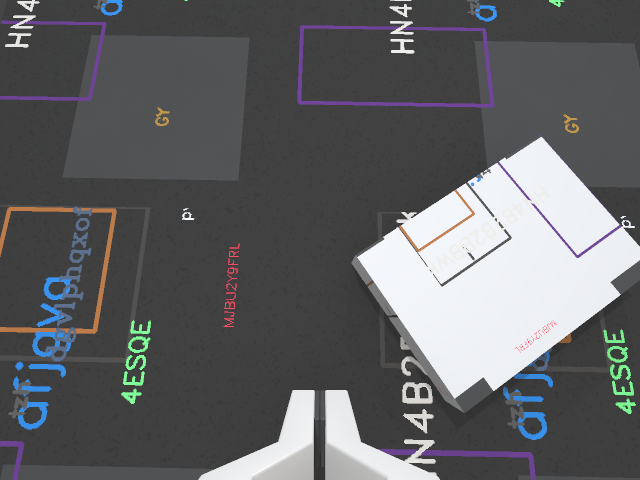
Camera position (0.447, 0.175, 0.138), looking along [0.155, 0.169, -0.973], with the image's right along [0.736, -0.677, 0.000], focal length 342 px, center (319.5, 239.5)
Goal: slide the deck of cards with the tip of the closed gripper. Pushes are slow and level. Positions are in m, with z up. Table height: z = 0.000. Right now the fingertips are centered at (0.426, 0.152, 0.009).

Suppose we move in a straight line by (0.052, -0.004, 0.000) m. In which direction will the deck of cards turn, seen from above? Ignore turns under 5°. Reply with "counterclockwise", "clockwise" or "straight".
straight
